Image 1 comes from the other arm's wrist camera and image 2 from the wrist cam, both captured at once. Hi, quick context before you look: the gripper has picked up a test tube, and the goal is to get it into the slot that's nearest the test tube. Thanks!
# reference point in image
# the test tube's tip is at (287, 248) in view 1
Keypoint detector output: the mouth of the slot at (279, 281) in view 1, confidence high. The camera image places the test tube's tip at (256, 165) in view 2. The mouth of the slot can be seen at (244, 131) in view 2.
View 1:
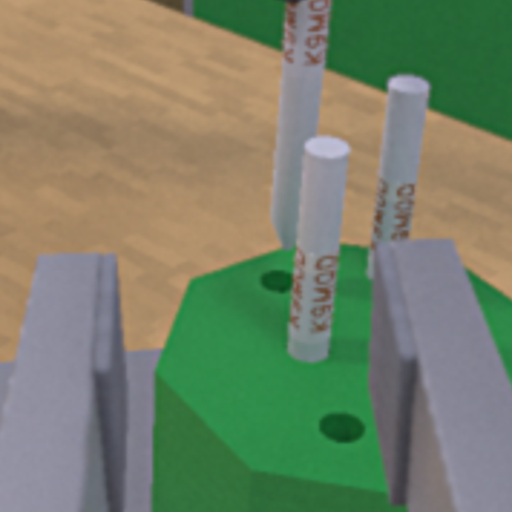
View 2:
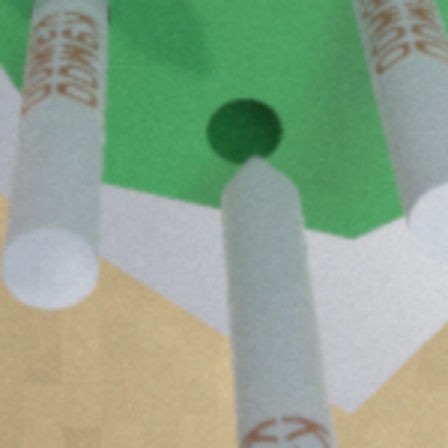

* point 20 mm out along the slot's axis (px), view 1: (284, 215)
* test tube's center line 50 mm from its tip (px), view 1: (302, 68)
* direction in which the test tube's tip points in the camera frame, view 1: [-0.04, 0.88, 0.48]
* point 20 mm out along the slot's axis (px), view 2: (253, 217)
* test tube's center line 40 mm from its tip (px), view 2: (278, 369)
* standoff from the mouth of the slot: 0.0115 m
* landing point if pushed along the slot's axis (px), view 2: (250, 118)
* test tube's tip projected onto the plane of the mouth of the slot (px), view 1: (283, 285)

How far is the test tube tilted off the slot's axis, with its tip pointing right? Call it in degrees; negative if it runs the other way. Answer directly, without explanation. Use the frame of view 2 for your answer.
0

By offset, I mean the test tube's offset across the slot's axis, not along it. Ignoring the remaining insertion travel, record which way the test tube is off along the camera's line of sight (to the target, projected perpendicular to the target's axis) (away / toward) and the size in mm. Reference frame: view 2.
Toward, 2.0 mm

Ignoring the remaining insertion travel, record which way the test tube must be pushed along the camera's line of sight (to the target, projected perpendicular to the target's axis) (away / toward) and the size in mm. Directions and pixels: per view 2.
Away, 2.0 mm

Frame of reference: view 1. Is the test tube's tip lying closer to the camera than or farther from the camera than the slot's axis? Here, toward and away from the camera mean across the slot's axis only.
closer
